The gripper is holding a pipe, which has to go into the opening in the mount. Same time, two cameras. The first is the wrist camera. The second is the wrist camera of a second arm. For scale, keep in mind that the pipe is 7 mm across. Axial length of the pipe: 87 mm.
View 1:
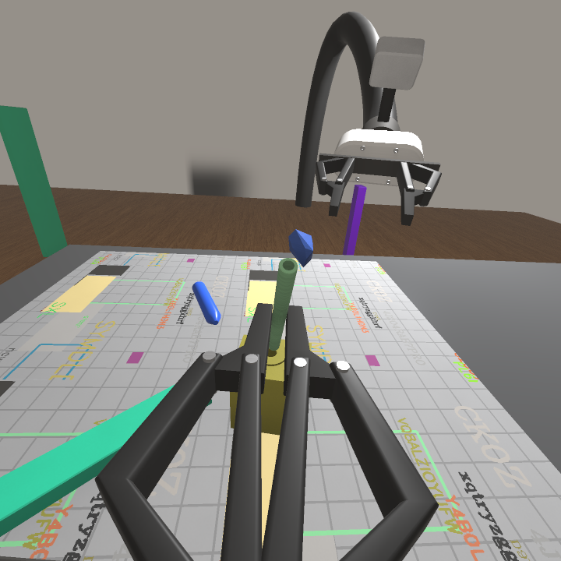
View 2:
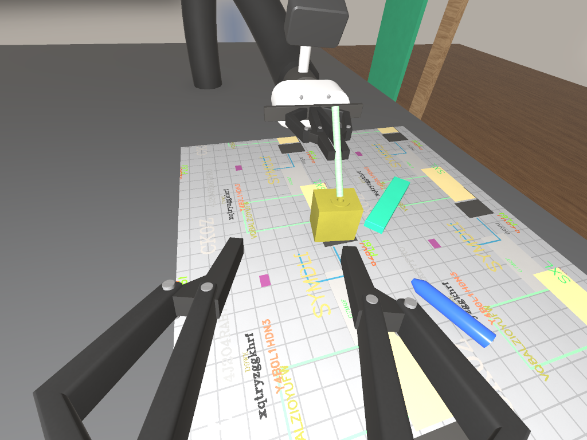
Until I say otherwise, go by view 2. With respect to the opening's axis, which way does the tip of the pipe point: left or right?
Right

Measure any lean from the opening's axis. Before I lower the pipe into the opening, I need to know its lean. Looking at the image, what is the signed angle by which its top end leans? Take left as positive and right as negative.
15°

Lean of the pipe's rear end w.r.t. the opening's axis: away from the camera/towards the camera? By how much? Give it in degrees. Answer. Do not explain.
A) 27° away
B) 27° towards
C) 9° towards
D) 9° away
A

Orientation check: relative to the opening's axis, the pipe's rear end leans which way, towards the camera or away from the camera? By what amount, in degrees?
Away, 27°

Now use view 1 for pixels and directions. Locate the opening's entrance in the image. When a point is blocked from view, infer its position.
[270, 352]

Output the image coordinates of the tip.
[273, 345]

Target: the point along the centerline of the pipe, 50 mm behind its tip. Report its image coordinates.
[280, 309]

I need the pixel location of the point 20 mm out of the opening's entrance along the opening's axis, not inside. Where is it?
[272, 326]

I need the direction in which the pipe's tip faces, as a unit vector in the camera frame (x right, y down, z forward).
[-0.08, 0.53, 0.85]

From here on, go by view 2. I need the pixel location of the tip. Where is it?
[340, 196]

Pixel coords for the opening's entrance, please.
[340, 199]

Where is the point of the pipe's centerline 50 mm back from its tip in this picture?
[337, 146]

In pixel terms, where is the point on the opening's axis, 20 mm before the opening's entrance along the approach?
[344, 184]

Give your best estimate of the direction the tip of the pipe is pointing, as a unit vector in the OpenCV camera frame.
[0.10, 0.96, 0.27]

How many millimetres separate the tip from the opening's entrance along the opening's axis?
5.5 mm

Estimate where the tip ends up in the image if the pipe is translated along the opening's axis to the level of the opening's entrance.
[339, 200]

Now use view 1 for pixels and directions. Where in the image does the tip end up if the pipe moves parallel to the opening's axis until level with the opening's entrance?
[273, 352]

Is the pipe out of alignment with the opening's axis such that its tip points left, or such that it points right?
Left

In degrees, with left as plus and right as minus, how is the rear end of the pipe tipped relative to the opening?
-2°
